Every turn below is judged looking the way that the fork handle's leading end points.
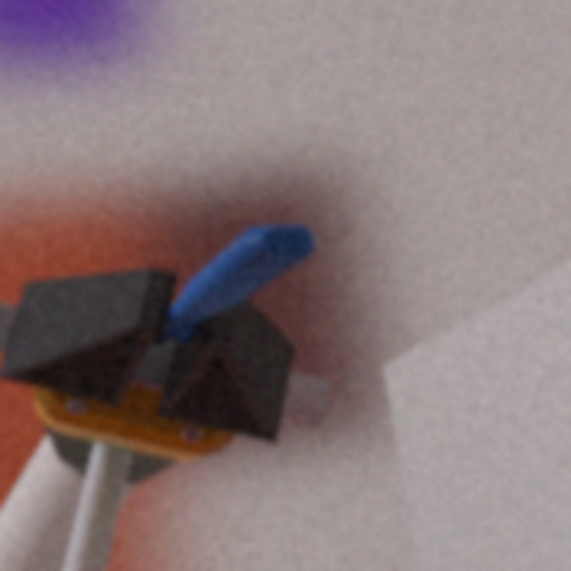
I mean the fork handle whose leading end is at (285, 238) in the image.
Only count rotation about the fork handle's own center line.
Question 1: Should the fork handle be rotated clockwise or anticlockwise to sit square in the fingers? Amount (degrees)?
18 degrees anticlockwise
